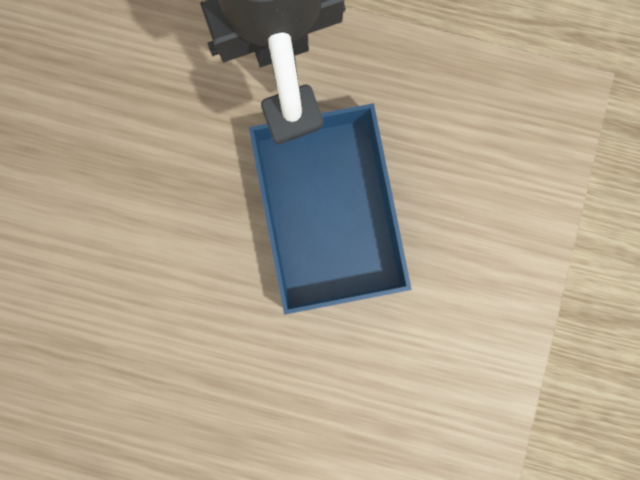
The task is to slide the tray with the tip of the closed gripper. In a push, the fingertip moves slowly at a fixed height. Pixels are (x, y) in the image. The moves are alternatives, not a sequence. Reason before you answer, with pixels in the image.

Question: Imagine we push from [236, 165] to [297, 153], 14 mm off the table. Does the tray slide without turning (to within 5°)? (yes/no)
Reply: Center of mass: [328, 211]
Looking along the push, its line passes 62 mm left of the center of mass.
Pushing on the left turns it clockwise.
Answer: no

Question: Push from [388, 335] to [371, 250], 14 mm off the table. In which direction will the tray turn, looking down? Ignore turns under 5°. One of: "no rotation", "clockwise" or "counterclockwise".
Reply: Center of mass: [328, 211]
Looking along the push, its line passes 33 mm right of the center of mass.
Pushing on the right turns it counterclockwise.
Answer: counterclockwise

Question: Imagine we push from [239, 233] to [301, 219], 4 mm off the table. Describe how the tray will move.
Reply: Center of mass: [328, 211]
Looking along the push, its line passes 1 mm right of the center of mass.
That leaves almost no lever to turn it.
Answer: It slides along with almost no turn.

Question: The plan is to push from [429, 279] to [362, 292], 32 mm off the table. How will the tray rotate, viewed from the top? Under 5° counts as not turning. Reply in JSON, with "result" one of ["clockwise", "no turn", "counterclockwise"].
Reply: Center of mass: [328, 211]
Looking along the push, its line passes 82 mm left of the center of mass.
Pushing on the left turns it clockwise.
Answer: {"result": "clockwise"}

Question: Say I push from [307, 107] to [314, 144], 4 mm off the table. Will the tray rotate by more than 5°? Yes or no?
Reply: Center of mass: [328, 211]
Looking along the push, its line passes 1 mm right of the center of mass.
That leaves almost no lever to turn it.
Answer: No

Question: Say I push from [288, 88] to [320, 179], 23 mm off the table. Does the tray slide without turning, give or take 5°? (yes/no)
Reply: Center of mass: [328, 211]
Looking along the push, its line passes 2 mm left of the center of mass.
That leaves almost no lever to turn it.
Answer: yes

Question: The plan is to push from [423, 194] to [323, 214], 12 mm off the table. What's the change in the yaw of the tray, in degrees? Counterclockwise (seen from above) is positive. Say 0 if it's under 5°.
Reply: Center of mass: [328, 211]
Looking along the push, its line passes 2 mm left of the center of mass.
That leaves almost no lever to turn it.
Answer: 0

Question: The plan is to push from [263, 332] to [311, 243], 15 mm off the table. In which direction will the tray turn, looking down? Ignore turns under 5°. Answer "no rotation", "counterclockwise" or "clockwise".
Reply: Center of mass: [328, 211]
The line of the push goes through the center of mass.
The fingertip meets that side 51° from head-on, so it slides along it, and the force ends up right of the center of mass.
That turns it counterclockwise.
Answer: counterclockwise
